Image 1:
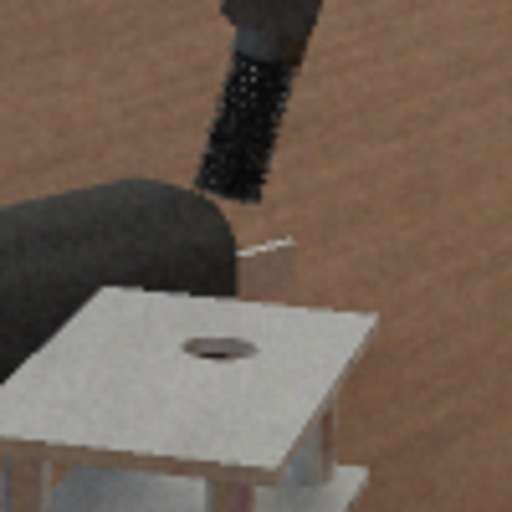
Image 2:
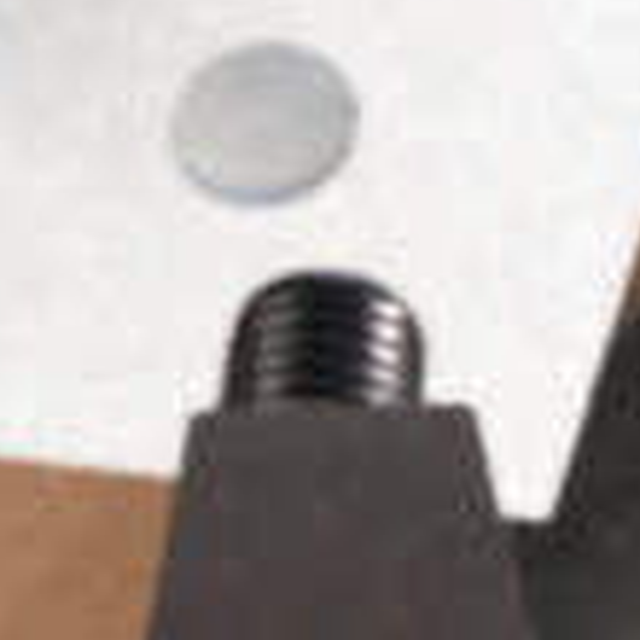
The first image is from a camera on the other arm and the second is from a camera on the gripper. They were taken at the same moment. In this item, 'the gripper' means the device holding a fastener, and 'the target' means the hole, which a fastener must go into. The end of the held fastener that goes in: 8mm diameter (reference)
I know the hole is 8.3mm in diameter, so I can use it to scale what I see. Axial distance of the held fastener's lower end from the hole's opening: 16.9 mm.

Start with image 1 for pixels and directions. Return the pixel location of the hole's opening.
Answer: (219,348)
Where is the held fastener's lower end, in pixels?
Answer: (226,194)
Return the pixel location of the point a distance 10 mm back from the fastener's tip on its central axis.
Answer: (252,103)
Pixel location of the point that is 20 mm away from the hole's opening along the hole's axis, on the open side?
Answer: (227,165)
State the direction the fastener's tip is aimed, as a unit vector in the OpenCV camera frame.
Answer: [-0.28, 0.94, 0.17]
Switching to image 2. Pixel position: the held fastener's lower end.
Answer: (328,342)
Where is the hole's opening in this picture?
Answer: (264,126)
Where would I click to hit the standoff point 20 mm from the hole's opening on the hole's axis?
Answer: (339,387)
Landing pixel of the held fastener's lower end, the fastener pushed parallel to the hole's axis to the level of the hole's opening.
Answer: (265,125)
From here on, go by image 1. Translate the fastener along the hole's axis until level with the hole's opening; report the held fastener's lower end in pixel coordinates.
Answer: (219,348)
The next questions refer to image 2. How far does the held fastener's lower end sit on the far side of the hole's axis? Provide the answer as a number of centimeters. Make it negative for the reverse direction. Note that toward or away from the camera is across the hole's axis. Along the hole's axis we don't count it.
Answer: -0.01
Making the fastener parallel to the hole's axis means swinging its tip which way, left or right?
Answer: Left
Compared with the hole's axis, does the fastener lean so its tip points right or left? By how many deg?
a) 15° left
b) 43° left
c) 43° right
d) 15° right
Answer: d
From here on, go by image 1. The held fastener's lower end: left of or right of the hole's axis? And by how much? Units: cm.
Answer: 0.00 cm
